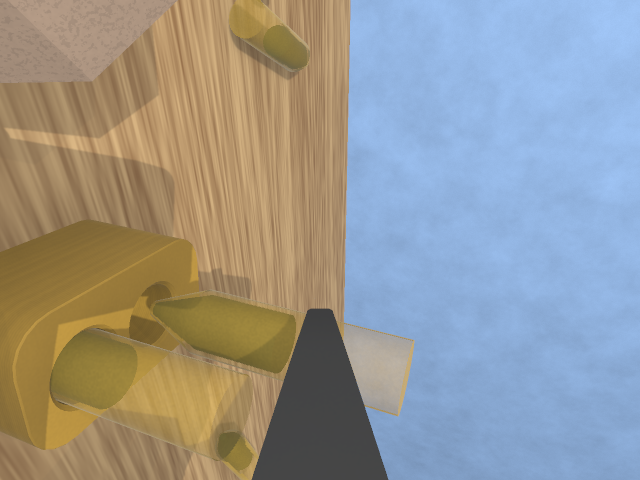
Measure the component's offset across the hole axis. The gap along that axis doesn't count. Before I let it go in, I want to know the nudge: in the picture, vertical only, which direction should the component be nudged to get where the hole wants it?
Down
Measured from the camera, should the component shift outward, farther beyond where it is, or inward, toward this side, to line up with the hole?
Outward
